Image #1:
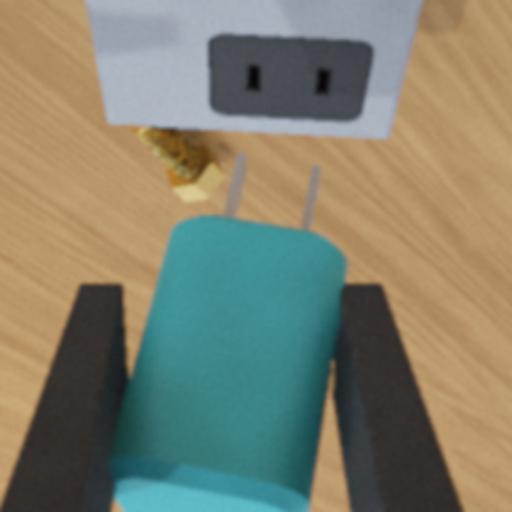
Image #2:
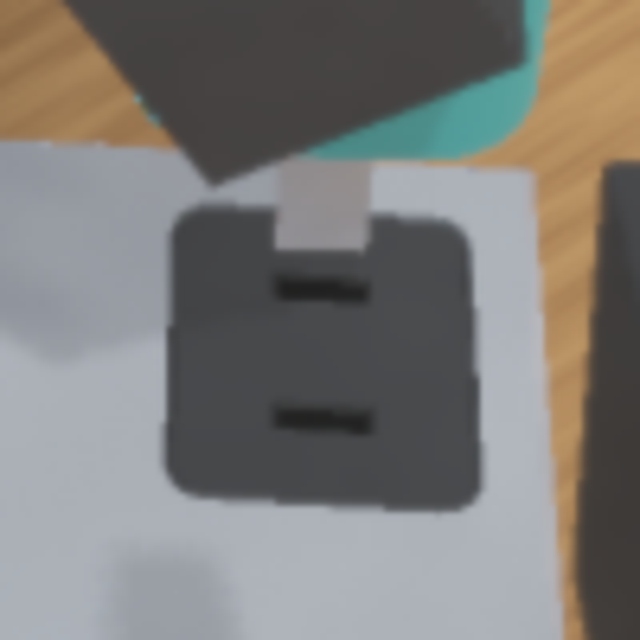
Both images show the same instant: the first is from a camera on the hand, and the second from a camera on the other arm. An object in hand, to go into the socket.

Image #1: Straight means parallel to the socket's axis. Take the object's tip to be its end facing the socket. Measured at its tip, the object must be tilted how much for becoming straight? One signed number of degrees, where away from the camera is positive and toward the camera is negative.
-3°

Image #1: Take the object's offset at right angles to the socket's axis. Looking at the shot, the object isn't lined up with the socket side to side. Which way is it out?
Left

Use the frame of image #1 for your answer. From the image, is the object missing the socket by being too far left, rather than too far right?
Yes

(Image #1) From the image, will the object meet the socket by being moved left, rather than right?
No

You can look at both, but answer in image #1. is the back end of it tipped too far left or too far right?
left

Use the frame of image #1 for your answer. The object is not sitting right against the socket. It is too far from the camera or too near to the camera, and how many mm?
Too near to the camera, by 2.1 mm.

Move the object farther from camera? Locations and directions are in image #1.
Yes
